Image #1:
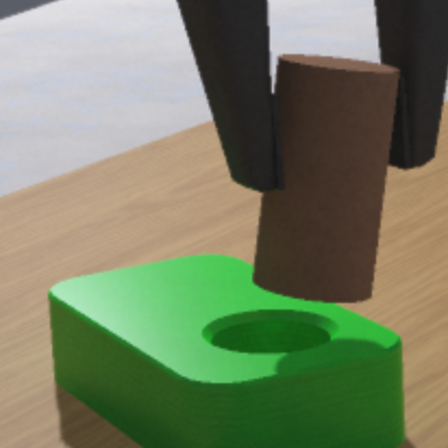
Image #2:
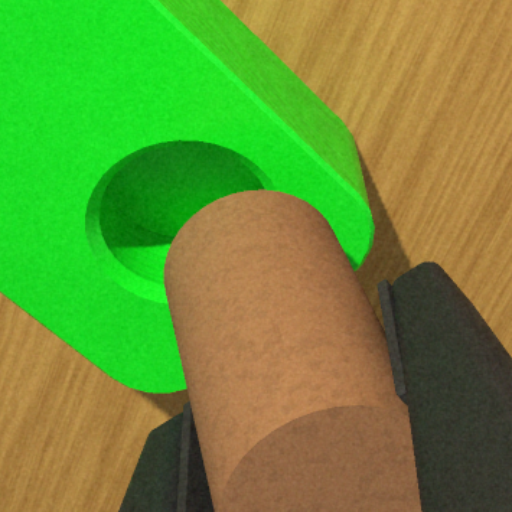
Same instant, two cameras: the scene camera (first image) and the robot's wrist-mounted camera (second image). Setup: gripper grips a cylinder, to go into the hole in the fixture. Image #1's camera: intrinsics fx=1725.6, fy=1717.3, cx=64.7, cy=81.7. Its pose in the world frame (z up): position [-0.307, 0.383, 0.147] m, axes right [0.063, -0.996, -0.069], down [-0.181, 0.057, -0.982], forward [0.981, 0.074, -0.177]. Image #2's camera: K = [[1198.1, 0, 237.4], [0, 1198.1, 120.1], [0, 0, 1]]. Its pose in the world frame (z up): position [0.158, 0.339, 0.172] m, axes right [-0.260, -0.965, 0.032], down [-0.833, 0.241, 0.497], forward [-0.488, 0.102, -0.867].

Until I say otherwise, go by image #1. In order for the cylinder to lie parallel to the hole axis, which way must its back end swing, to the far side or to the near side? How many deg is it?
near side, 4 degrees
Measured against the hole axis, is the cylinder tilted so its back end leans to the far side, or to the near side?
far side
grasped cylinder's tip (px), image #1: (311, 287)
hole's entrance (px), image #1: (270, 330)
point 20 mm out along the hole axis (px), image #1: (265, 243)
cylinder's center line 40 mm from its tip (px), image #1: (333, 106)
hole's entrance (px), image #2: (185, 226)
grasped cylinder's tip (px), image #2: (252, 270)
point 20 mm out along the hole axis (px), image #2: (184, 310)
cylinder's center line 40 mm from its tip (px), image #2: (317, 448)
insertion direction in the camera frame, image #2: [-0.03, -0.50, 0.87]
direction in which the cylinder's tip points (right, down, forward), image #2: [-0.17, -0.40, 0.90]
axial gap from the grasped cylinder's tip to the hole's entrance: 10.5 mm
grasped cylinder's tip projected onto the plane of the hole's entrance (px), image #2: (249, 228)
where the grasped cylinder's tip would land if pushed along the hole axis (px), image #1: (313, 333)
